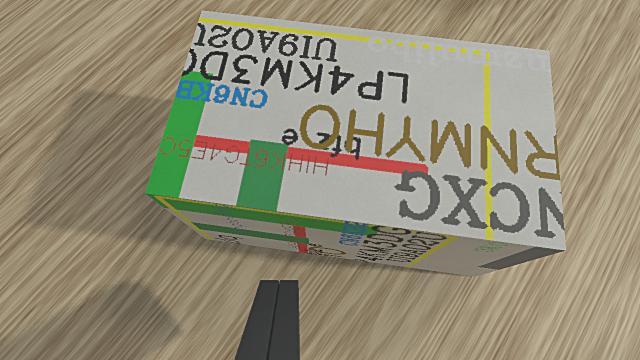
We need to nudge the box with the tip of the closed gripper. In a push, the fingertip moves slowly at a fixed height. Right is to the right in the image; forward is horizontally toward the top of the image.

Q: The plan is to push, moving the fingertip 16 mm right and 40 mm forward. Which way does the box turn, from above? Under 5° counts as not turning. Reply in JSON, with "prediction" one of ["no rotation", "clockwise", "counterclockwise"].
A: {"prediction": "no rotation"}

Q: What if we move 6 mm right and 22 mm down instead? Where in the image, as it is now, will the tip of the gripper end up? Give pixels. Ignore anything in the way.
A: (304, 314)

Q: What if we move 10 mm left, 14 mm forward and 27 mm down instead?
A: (260, 274)

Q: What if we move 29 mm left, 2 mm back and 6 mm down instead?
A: (183, 322)

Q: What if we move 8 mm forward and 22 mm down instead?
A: (287, 292)
